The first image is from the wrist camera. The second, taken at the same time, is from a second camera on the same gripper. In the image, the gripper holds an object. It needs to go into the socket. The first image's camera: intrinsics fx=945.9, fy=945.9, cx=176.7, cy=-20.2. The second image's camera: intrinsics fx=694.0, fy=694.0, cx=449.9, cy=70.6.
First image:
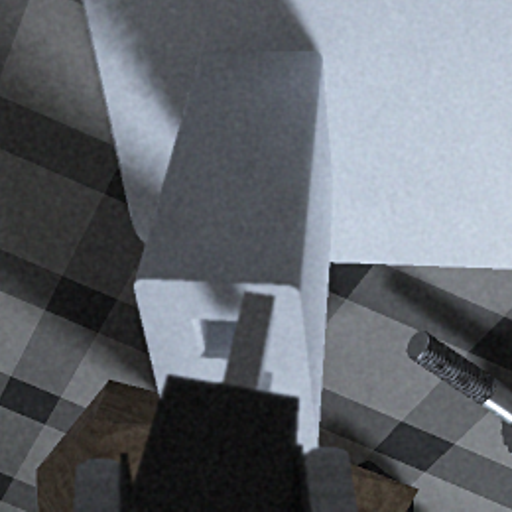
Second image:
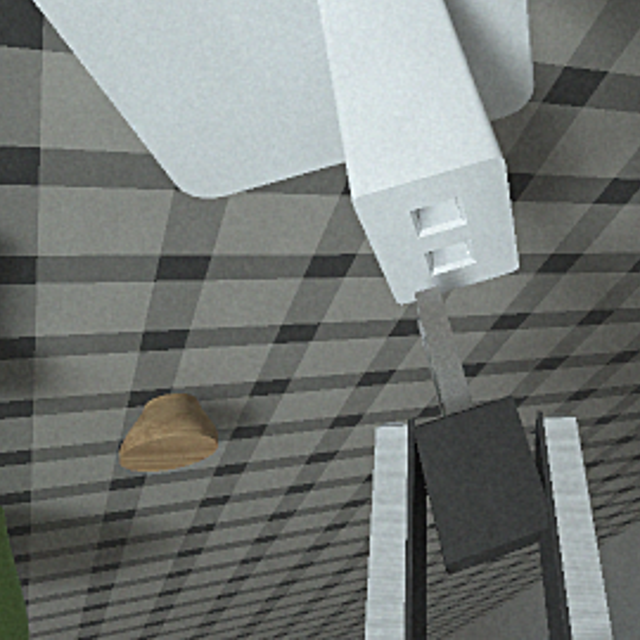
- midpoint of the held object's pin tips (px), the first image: (258, 343)
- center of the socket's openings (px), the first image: (229, 371)
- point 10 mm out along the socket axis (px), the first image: (218, 441)
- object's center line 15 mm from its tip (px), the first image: (236, 449)
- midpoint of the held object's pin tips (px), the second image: (428, 307)
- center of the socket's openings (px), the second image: (445, 238)
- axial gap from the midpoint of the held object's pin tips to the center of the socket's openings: 4.2 mm
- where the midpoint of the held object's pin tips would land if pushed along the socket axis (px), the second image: (422, 282)
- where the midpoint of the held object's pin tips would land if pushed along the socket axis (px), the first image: (262, 315)

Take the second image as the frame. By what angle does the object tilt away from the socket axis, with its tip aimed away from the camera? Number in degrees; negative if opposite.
-7

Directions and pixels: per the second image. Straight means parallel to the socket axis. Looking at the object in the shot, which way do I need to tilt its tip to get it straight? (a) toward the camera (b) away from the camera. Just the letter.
b

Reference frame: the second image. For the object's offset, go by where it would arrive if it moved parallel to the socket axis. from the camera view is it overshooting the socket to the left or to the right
to the left

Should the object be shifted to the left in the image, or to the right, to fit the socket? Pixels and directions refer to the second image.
It should be shifted to the right.

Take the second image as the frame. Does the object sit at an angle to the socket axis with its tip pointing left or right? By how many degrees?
2° left

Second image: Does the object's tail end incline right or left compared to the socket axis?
right

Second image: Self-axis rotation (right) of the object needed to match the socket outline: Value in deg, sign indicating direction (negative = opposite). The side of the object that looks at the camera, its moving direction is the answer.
-6

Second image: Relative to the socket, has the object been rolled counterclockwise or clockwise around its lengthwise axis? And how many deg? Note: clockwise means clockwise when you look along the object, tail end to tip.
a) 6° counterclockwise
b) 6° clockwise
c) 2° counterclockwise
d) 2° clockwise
b

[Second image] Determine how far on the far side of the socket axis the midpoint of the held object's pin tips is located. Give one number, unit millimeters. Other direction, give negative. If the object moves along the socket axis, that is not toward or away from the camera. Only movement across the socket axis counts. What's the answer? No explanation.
11.1

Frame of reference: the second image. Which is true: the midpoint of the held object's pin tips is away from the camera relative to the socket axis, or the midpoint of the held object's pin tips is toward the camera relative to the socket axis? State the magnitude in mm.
11.1 mm away
